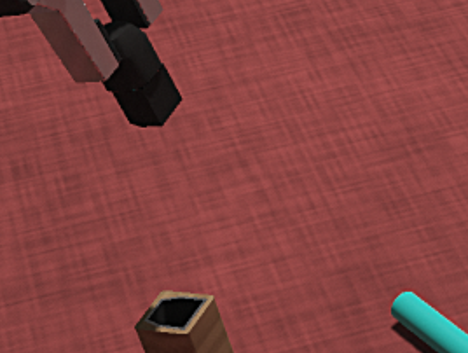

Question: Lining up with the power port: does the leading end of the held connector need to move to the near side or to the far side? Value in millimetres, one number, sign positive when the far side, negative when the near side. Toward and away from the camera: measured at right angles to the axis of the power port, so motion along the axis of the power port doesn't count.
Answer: -15.7
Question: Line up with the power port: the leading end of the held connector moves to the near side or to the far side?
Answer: Near side
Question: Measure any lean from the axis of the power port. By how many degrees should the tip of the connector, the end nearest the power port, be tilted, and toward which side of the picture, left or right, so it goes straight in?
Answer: 9° to the left
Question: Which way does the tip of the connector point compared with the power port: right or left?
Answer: Right
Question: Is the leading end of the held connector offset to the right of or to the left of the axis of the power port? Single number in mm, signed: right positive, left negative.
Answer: 16.4
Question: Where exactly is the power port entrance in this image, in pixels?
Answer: (174, 311)
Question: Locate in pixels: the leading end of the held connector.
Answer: (155, 113)
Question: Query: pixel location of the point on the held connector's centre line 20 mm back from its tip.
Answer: (126, 63)
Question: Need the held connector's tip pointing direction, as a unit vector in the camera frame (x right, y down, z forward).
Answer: [0.34, 0.69, 0.64]
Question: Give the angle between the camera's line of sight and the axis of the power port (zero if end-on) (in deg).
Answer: 56
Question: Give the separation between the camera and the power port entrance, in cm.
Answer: 53.6 cm
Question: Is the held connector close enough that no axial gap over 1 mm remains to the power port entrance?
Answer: No
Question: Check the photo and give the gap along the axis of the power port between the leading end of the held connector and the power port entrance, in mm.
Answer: 64.1
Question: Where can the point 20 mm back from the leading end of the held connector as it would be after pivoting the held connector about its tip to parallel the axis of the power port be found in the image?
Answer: (135, 59)
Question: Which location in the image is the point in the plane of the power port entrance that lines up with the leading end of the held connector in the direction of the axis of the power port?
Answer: (210, 271)
